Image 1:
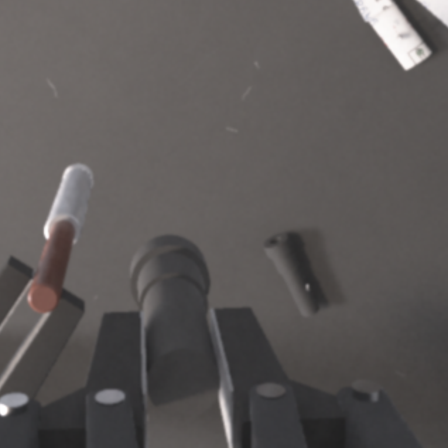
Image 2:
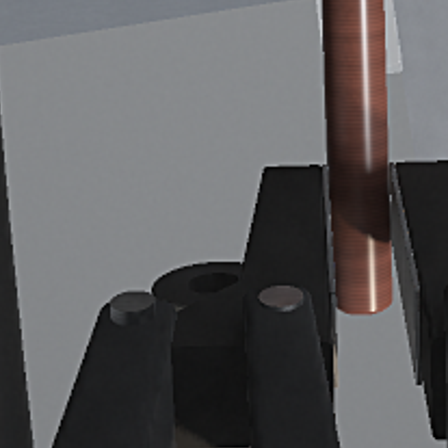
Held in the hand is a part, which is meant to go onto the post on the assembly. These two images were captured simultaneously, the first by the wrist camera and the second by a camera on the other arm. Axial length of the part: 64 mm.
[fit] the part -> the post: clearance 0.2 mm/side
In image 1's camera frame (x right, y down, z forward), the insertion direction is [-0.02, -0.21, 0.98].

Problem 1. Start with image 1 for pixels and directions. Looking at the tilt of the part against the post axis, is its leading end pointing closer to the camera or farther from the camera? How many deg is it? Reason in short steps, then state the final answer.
Leading end at (168, 271)
50 mm back along its center line: (179, 352)
If it were straight, that would be at (179, 352)
The difference has a component of 0.3 px closer to the camera
At about 4.66 px/mm, that's 0.3 / 4.66 = 0.1 mm
Its back end leans asin(0.1 / 50) = 0° that way
Answer: 0 degrees
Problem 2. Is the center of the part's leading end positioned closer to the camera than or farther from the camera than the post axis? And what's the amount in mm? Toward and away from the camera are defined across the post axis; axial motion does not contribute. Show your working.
Image 1: leading end at (168, 271), post at (43, 299)
Image 2: leading end at (214, 283), post at (362, 305)
Let g be the gap along the axis, d the offset away from image 1's camera, and s the offset to the right in image 1
s ≈ 32.1 mm
In image 1 it looks -15.3 mm out along the axis: 0.37 g + 0.91 d - 0.18 s = -15.3
In image 2 it looks -3.8 mm out along the axis: 0.93 g + 0.33 d - 0.16 s = -3.8
Solving: g = 6.0 mm, d = -12.9 mm
Answer: Closer, 12.9 mm
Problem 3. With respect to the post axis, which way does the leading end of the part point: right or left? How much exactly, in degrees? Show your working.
Leading end at (168, 271)
50 mm back along its center line: (179, 352)
If it were straight, that would be at (179, 352)
The difference has a component of 0.5 px right
At about 4.95 px/mm, that's 0.5 / 4.95 = 0.1 mm
Its back end leans asin(0.1 / 50) = 0° that way
Answer: 0 degrees
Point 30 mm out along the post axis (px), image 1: (30, 345)
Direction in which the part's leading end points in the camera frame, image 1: [-0.03, -0.21, 0.98]
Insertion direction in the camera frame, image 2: [-0.03, -1.00, -0.08]
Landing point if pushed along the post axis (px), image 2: (213, 245)
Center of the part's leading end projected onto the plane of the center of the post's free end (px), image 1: (167, 263)
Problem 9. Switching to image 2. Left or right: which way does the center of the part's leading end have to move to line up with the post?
Right
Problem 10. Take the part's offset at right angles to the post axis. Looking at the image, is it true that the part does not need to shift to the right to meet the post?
No
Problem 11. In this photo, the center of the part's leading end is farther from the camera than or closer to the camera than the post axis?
Farther
